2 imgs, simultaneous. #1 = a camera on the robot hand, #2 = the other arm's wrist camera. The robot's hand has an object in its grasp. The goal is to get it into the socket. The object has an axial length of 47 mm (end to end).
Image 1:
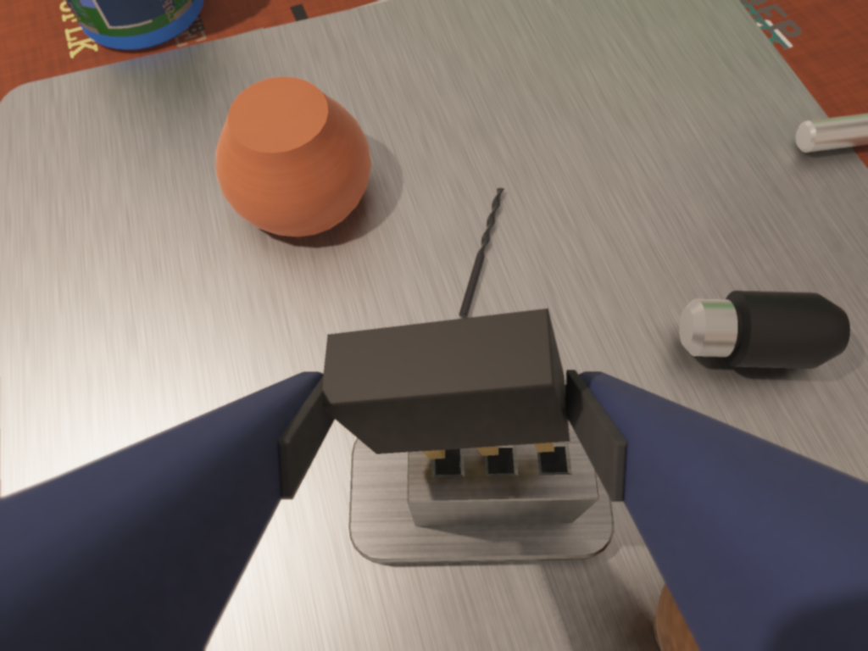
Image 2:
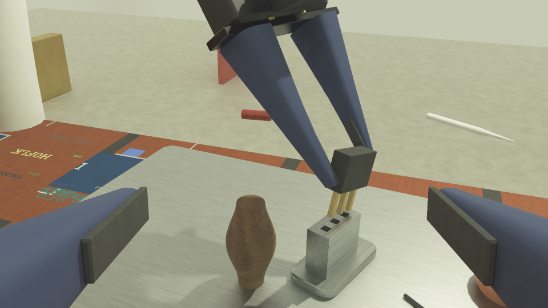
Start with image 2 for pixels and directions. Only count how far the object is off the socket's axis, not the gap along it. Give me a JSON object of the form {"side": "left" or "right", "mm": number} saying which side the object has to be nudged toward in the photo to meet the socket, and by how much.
{"side": "left", "mm": 2.6}

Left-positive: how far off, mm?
-2.6 mm

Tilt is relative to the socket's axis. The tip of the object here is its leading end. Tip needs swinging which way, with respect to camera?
Away from the camera.

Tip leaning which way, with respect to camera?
Toward the camera.

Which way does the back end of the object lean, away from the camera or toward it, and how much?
Away from the camera, 11 degrees.

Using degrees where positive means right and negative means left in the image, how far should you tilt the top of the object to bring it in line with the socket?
-10°

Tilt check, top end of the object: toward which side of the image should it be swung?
Left

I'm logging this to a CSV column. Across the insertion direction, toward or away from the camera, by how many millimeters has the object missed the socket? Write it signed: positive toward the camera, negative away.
-1.6

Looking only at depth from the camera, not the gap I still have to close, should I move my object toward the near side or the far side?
Toward the near side.

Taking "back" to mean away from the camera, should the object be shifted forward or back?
forward

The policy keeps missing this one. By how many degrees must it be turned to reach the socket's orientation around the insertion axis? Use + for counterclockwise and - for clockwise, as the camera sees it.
2°
